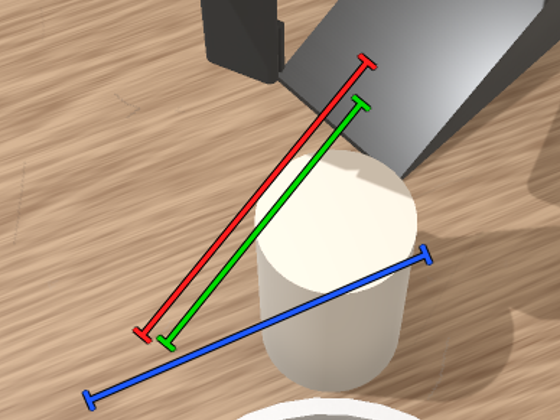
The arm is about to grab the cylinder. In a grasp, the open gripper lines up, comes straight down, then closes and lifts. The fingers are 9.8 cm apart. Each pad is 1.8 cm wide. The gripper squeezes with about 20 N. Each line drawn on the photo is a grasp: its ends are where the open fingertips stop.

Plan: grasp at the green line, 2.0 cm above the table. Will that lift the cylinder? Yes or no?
No
